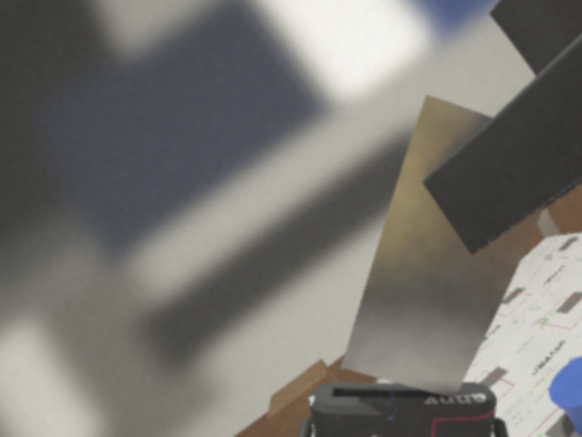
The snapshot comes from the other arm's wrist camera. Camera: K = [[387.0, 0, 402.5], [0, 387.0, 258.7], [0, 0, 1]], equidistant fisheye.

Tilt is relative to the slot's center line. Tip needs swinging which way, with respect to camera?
Toward the camera.

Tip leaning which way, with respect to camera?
Away from the camera.

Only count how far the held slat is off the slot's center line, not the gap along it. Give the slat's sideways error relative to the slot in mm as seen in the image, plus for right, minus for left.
+2 mm

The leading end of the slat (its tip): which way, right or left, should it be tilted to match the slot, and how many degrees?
Right, 17.2°

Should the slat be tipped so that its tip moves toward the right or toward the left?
Its tip should move toward the right.

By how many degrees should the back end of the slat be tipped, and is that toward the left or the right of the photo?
17.2°, toward the left.

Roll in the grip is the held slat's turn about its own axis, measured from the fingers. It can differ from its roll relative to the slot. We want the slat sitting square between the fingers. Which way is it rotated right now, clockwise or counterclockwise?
Right now it's rotated counterclockwise, by 28.1°.

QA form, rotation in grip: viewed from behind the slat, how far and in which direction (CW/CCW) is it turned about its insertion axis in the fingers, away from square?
28.1° CCW

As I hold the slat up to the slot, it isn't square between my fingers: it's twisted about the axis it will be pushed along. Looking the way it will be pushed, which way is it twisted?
Counterclockwise

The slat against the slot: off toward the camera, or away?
toward the camera
